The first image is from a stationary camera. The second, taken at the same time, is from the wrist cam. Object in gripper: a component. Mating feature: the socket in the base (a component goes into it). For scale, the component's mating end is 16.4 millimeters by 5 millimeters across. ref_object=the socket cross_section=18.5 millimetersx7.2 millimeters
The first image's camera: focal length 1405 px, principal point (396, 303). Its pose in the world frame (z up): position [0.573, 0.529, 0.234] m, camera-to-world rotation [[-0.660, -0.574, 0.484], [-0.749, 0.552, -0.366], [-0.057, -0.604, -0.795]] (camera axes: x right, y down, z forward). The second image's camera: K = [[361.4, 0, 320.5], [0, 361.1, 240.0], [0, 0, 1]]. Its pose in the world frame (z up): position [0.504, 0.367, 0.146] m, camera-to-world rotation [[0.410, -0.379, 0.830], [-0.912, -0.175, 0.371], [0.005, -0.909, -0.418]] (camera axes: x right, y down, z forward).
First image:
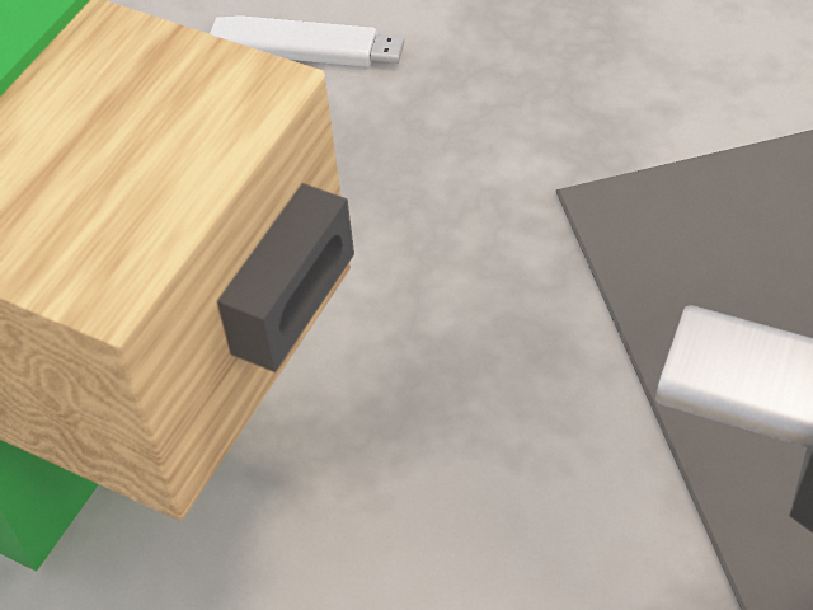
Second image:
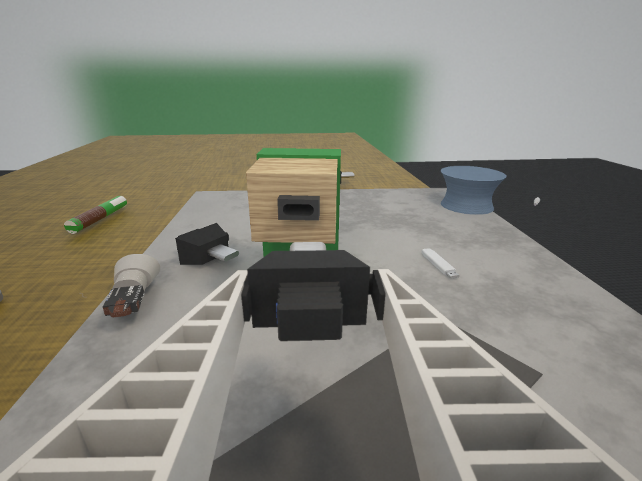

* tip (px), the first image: (670, 352)
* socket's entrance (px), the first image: (311, 285)
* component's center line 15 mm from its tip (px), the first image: (779, 383)
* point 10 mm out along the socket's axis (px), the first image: (372, 308)
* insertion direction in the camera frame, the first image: [-0.89, -0.33, 0.32]
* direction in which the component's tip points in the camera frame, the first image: [-0.93, -0.27, 0.26]
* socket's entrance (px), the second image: (298, 209)
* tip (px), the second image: (307, 246)
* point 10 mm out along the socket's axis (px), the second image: (296, 215)
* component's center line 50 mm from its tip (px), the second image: (309, 311)
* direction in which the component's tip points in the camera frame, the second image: [-0.05, -0.42, 0.90]
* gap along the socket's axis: 51.4 mm
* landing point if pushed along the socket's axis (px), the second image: (315, 208)
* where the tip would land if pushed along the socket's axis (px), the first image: (343, 233)
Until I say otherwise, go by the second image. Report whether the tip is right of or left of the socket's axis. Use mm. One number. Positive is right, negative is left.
9.5
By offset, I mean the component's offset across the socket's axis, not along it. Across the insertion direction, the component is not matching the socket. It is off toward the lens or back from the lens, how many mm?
Toward the lens, 3.2 mm.
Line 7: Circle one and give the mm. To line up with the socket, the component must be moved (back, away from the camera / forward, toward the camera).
Back, away from the camera, 3.2 mm
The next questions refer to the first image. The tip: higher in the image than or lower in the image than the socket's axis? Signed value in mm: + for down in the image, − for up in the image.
-8.8
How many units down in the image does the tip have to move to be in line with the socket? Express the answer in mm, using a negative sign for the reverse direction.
8.8
